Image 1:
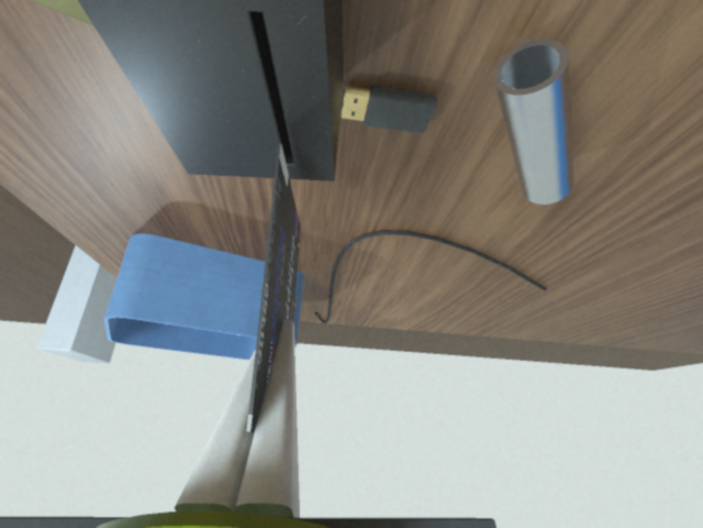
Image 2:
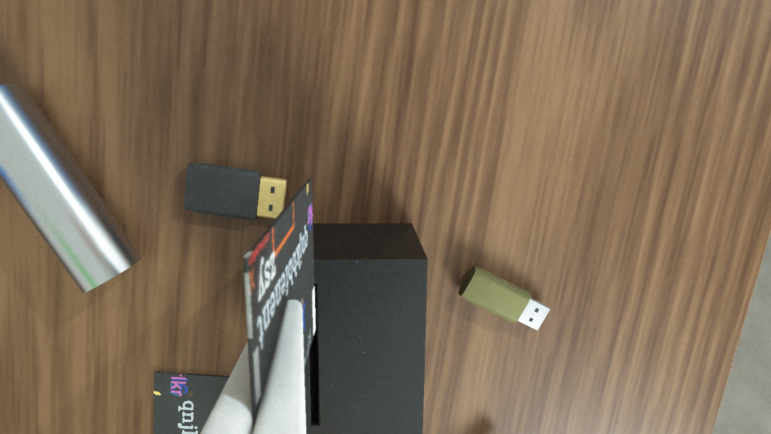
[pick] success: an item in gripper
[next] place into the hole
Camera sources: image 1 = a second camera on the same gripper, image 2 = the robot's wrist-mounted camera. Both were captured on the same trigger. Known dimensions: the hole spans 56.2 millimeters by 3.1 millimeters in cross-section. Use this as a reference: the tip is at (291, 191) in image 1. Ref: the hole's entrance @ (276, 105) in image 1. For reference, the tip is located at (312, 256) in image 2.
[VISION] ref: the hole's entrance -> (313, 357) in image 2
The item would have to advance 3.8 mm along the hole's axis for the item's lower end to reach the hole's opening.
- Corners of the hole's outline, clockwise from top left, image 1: (249, 12), (262, 13), (294, 164), (285, 164)
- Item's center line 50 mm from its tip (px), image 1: (280, 315)
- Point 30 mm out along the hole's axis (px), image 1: (262, 190)
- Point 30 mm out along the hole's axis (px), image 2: (305, 402)
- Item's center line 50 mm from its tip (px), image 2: (286, 316)
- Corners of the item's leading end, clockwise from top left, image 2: (309, 182), (312, 182), (315, 325), (312, 325)
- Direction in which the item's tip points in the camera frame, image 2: [0.00, -0.23, 0.97]
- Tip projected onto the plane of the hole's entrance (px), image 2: (313, 253)
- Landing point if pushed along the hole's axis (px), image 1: (292, 182)

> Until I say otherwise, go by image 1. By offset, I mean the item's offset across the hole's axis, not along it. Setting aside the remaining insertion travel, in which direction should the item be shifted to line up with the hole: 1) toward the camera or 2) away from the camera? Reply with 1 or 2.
1

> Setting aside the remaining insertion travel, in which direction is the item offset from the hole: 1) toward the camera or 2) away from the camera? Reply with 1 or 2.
2

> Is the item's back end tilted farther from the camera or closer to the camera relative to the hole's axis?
Closer

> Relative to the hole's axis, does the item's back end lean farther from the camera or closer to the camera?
Closer

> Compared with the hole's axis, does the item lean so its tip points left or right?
Left

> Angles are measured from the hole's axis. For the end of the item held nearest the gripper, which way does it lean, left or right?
right

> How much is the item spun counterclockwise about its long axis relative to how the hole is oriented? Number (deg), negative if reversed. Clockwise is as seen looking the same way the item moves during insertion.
0

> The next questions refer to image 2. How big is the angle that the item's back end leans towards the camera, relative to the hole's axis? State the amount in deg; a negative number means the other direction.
-2
